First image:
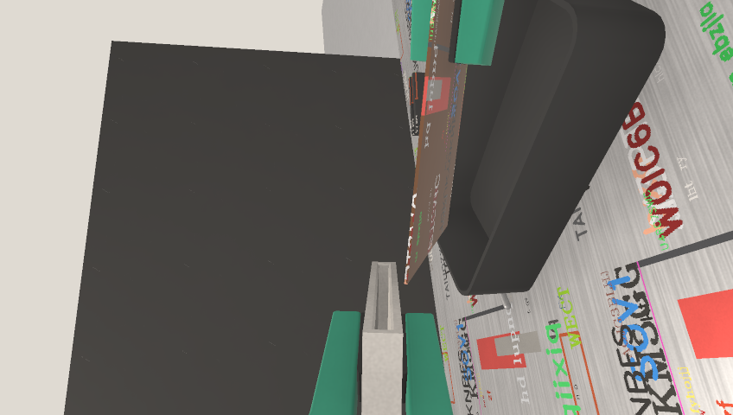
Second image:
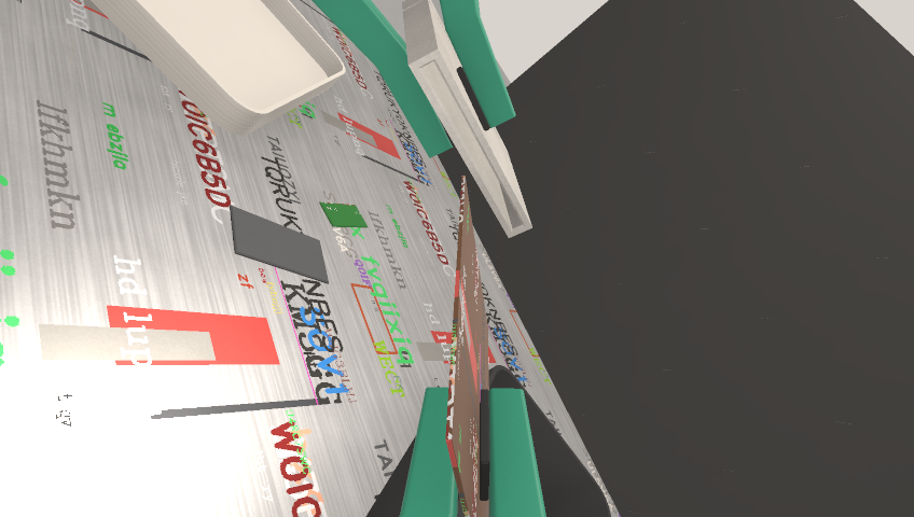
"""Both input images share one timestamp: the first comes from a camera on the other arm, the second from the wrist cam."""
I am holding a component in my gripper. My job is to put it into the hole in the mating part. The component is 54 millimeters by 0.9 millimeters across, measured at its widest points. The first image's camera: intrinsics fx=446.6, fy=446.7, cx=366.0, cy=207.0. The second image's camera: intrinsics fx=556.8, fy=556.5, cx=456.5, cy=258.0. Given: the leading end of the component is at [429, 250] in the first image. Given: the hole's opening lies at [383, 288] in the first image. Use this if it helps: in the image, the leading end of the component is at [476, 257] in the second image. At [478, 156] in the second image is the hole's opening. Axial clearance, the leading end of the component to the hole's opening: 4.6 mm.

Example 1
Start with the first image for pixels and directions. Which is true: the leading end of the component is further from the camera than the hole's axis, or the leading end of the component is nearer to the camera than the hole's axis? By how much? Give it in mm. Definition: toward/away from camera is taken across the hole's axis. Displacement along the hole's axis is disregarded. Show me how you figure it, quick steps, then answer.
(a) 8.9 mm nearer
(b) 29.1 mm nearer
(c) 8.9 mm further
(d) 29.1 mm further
The first image: tip at [429, 250], hole at [383, 288]
The second image: tip at [476, 257], hole at [478, 156]
Let g be the gap along the axis, d the offset away from the first image's camera, and s the offset to the right in the first image
s ≈ 12.8 mm
In the first image it looks 12.3 mm out along the axis: 0.96 g + 0.28 d - 0.02 s = 12.3
In the second image it looks 28.4 mm out along the axis: 0.54 g + 0.83 d + 0.14 s = 28.4
Solving: g = 4.6 mm, d = 29.1 mm
Final answer: d

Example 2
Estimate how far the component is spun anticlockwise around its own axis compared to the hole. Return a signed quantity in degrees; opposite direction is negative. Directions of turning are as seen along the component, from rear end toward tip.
-18

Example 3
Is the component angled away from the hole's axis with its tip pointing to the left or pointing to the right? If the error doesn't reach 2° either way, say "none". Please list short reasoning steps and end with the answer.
Tip at [429, 250]
50 mm back along its center line: [447, 88]
If it were straight, that would be at [433, 90]
The difference has a component of 12.3 px to the right
At about 3.4 px/mm, that's 12.3 / 3.4 = 3.6 mm
Its rear end leans asin(3.6 / 50) = 4° that way, so its tip points to the left
Final answer: Left

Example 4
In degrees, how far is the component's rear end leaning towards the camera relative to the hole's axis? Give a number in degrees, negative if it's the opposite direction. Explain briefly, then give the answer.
If it were straight, the component would be seen about 79° from end-on
It's seen about 68° from end-on
Its rear end leans 79 - 68 = 11° nearer to the camera, so its tip points further from the camera
Final answer: +11

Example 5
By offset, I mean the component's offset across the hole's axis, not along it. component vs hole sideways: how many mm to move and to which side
12.8 mm, left

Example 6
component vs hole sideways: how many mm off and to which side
12.8 mm, right

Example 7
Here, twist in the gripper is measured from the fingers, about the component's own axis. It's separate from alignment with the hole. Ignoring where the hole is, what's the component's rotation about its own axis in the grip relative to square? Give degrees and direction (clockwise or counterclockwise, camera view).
8° counterclockwise
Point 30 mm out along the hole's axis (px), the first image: [385, 171]
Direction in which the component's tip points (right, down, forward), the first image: [-0.06, 0.95, 0.29]
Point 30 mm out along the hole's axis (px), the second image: [496, 228]
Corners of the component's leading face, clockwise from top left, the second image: [462, 180], [465, 179], [487, 323], [484, 323]
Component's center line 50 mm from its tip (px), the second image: [474, 384]
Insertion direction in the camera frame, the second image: [-0.11, -0.67, 0.73]
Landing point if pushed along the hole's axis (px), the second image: [474, 247]
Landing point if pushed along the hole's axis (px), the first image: [429, 264]
